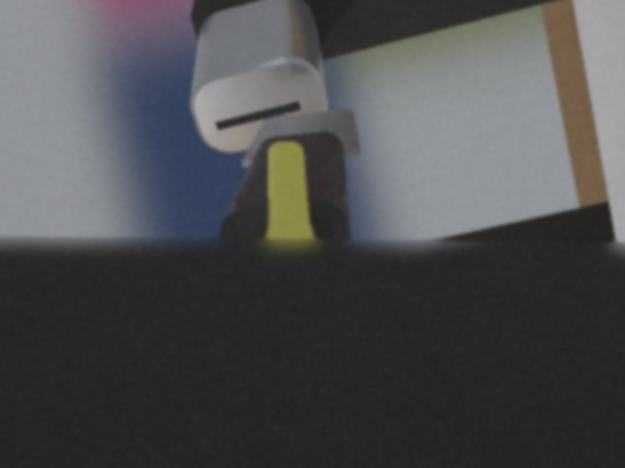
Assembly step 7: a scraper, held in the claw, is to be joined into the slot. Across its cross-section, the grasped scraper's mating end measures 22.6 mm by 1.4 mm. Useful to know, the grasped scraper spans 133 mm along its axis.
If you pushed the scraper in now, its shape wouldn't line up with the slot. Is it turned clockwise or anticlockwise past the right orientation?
It's turned clockwise past it.

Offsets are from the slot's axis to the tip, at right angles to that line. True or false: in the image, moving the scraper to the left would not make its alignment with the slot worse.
True

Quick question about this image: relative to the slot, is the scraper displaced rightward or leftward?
It's displaced rightward.

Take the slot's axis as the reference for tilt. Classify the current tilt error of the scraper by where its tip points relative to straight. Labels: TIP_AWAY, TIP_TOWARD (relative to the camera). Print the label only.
TIP_AWAY

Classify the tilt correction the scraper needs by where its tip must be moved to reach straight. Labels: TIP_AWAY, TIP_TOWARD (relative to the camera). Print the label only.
TIP_TOWARD

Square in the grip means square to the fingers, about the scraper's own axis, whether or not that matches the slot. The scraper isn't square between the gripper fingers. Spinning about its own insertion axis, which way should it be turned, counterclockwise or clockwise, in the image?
clockwise

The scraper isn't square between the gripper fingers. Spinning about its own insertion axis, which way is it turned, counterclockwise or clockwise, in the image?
counterclockwise

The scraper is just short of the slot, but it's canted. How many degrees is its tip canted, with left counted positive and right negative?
-3°

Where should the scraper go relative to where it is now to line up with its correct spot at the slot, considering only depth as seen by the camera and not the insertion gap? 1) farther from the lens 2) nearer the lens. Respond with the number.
1
